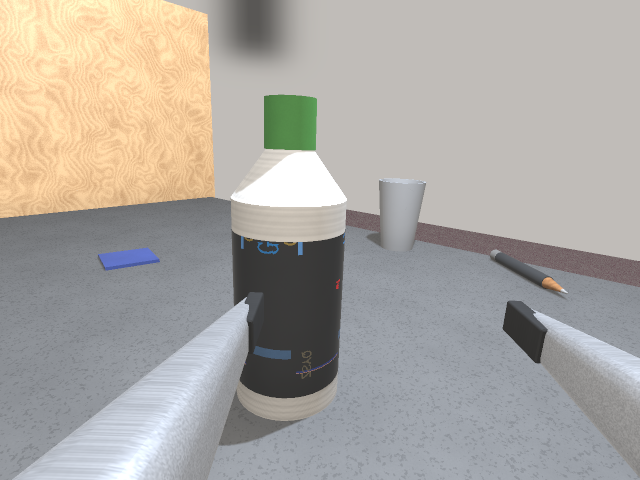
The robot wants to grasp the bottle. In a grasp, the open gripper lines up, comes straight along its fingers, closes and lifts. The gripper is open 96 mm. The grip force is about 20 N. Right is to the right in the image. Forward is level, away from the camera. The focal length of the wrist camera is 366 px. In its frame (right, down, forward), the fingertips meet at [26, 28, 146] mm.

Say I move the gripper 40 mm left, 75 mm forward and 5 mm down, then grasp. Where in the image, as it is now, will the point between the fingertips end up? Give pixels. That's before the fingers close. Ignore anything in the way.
[295, 260]

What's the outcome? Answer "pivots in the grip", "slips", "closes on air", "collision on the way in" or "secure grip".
secure grip
